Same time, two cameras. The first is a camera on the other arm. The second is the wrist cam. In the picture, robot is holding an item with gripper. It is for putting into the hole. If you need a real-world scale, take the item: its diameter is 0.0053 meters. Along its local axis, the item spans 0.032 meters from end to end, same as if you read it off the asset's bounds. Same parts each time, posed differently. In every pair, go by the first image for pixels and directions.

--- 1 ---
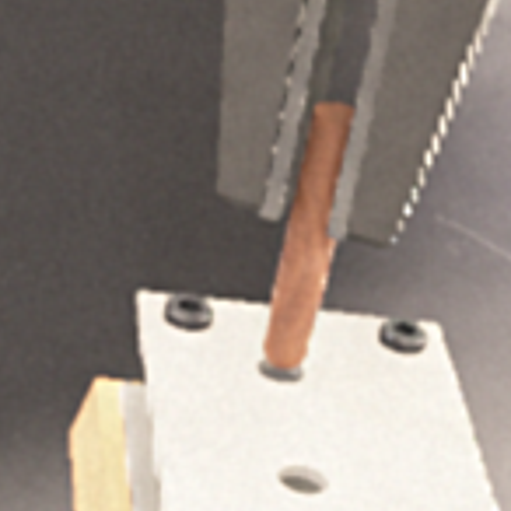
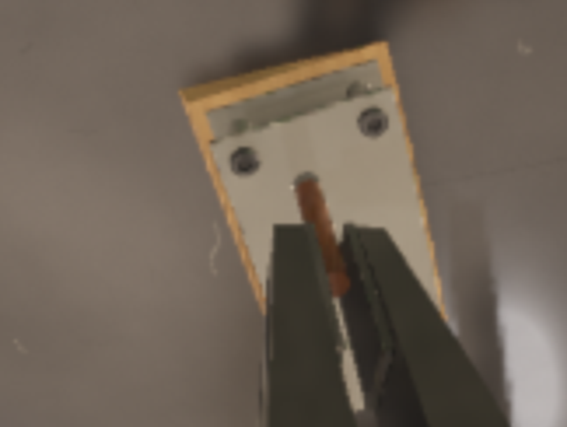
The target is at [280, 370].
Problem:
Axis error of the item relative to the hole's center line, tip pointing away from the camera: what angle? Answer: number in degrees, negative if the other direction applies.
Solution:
0
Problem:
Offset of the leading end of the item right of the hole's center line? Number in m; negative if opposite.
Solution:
0.000
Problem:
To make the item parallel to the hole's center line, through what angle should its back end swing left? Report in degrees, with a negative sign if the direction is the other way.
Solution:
0
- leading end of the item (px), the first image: [281, 365]

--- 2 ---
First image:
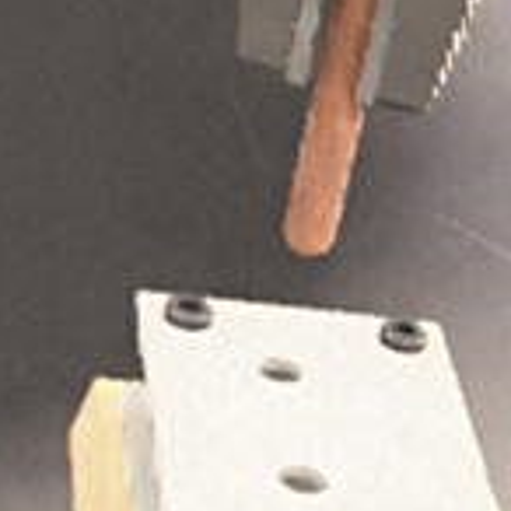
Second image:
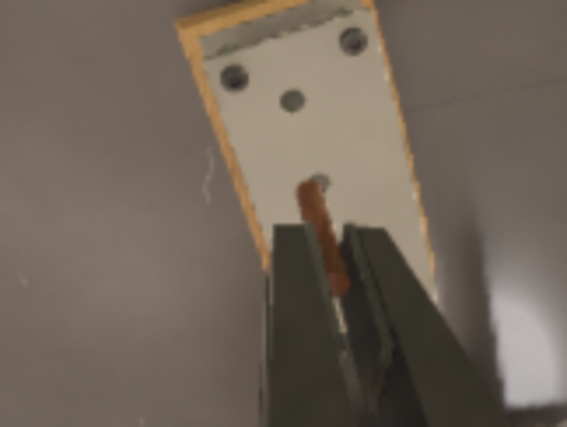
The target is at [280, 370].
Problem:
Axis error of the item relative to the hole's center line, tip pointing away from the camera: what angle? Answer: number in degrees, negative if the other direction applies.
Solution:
0
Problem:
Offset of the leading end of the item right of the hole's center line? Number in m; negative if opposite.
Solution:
0.000
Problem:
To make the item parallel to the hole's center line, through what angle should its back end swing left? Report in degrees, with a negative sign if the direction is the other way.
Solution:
0
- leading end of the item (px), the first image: [305, 250]

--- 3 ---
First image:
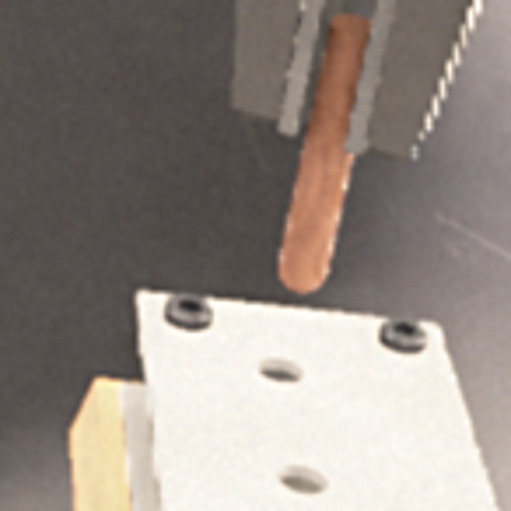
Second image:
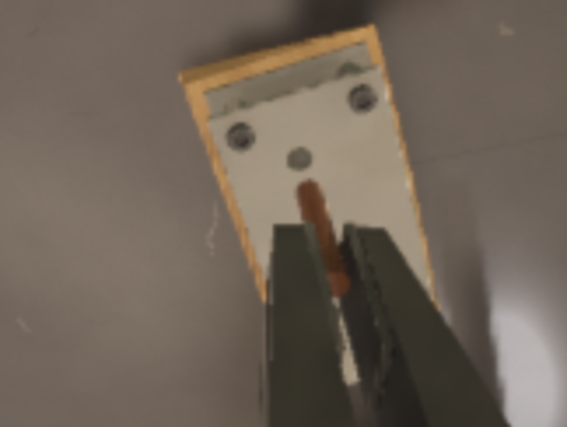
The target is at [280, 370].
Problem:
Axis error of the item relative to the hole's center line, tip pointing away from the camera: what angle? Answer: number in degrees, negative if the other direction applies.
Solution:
1
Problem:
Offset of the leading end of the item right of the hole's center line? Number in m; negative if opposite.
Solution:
0.000
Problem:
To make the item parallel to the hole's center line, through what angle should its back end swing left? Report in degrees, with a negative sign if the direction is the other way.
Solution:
0
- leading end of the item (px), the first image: [298, 288]

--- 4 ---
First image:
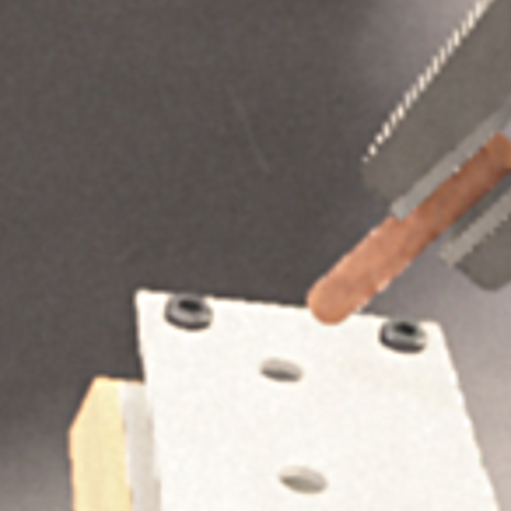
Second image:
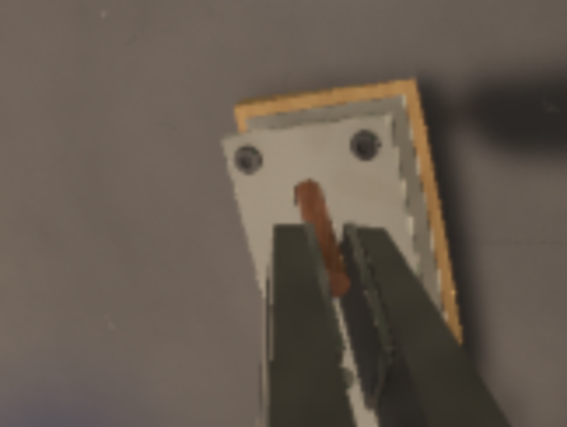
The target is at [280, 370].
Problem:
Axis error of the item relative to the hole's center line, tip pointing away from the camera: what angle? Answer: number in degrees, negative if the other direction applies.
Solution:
11
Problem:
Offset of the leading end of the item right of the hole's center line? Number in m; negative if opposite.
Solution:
0.003
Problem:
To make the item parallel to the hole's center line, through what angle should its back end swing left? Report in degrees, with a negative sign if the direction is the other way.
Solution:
28
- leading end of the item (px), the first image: [317, 315]

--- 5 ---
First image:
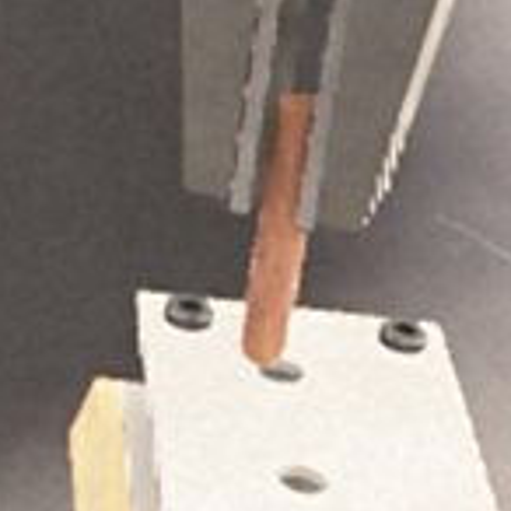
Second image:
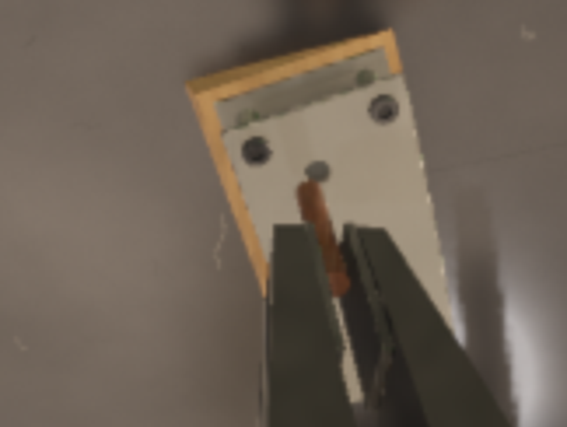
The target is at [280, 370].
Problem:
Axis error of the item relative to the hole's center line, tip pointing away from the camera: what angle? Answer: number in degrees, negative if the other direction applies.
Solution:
0
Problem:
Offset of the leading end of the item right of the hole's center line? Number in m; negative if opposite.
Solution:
-0.002
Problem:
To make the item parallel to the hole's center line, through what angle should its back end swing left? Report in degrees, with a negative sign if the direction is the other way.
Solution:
-2
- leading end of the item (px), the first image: [260, 362]
